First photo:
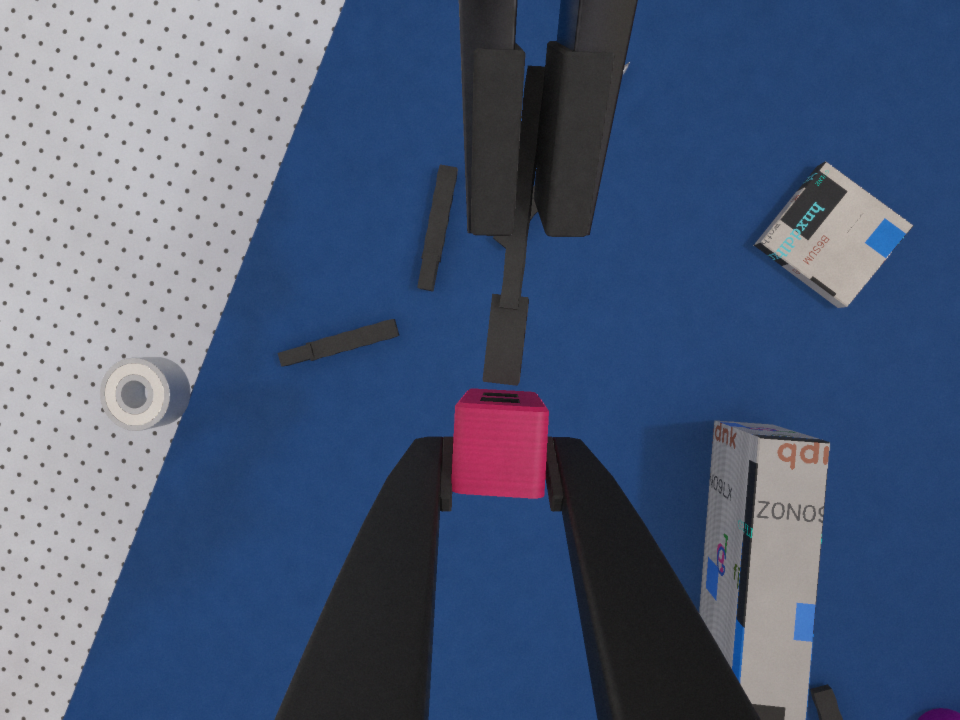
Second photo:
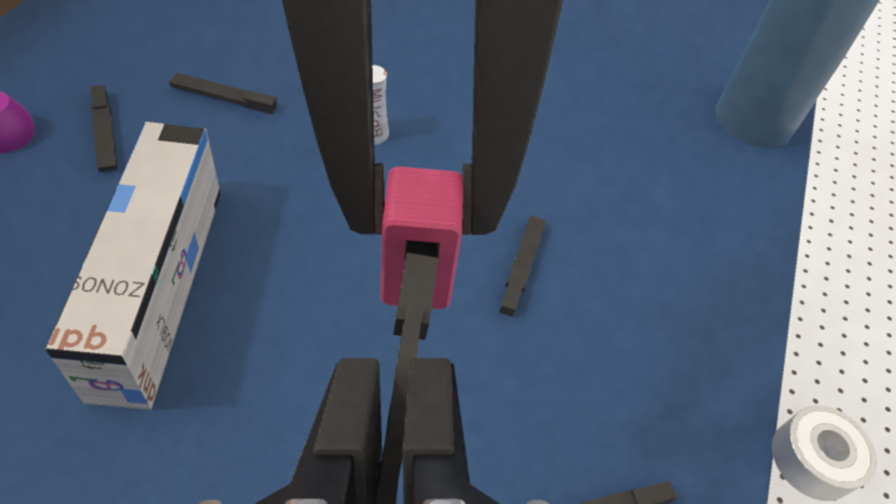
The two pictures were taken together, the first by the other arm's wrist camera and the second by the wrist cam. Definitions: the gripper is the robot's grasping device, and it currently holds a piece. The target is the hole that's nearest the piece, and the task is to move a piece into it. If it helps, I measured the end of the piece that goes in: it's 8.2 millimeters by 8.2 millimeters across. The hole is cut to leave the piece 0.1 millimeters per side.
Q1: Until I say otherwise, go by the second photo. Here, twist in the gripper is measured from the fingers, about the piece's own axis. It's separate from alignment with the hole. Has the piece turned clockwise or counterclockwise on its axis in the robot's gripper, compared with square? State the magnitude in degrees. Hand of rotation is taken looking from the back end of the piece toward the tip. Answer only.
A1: clockwise, 9°

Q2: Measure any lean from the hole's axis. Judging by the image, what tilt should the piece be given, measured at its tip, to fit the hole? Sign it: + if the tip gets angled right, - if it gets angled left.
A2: -4°

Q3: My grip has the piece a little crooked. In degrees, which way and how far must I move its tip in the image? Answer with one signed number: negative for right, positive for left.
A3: 4°
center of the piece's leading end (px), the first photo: (501, 382)
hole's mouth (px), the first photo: (500, 400)
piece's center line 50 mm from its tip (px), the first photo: (526, 167)
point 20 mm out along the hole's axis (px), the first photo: (504, 314)
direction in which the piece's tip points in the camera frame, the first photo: [-0.11, 0.99, 0.03]
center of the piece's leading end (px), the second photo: (420, 263)
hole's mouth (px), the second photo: (421, 251)
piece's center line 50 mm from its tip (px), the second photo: (393, 446)
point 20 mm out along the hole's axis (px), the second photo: (417, 316)
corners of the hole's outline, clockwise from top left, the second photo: (406, 240), (438, 243), (436, 262), (405, 259)
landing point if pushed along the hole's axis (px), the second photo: (421, 251)
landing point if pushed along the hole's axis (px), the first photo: (500, 400)

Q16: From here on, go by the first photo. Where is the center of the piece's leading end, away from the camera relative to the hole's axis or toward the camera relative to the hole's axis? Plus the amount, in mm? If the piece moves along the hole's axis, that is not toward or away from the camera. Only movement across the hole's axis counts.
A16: toward, 0.1 mm

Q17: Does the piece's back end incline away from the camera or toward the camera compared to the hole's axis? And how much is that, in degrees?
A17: 0°
